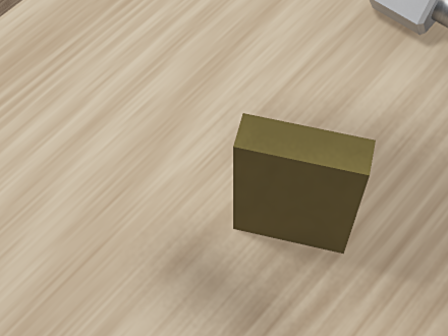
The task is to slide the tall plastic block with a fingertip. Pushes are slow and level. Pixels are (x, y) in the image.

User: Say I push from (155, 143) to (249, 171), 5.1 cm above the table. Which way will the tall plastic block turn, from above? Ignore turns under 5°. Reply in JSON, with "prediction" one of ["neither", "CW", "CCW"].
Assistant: {"prediction": "neither"}
